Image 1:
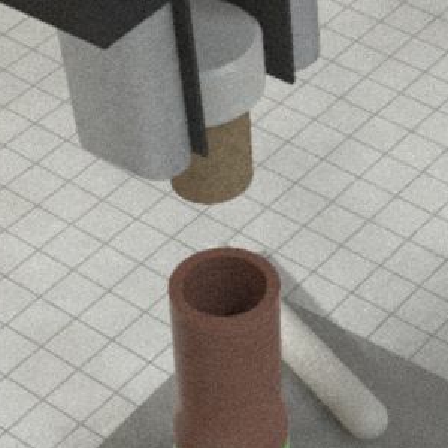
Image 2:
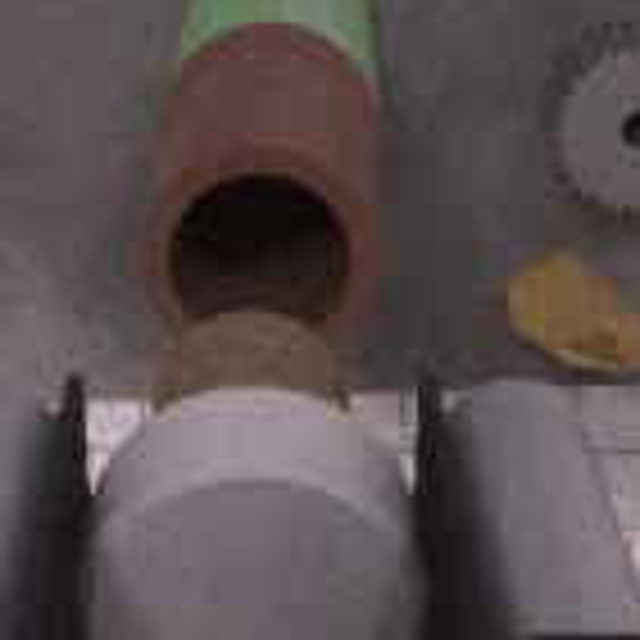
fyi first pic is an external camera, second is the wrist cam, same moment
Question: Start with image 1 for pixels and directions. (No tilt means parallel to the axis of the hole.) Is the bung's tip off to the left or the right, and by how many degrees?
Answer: The right, 3°
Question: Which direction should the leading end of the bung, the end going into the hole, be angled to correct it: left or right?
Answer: left
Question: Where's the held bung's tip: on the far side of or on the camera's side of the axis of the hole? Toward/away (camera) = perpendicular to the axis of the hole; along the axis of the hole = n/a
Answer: far side
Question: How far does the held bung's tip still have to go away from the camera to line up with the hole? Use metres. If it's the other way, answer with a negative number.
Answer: -0.0012
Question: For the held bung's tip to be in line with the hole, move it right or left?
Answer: right
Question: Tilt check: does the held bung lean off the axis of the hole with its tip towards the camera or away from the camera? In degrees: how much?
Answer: 0°
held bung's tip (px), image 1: (211, 176)
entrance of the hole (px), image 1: (224, 285)
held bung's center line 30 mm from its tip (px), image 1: (195, 47)
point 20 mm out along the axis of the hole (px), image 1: (220, 212)
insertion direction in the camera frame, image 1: [0.01, 0.68, 0.73]
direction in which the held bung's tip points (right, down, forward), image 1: [0.07, 0.69, 0.72]
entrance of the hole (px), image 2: (259, 262)
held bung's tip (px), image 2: (251, 400)
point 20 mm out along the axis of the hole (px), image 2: (253, 342)
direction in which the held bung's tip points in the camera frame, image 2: [0.00, -0.51, 0.86]
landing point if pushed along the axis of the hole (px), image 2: (260, 280)
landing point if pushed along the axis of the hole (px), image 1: (217, 282)
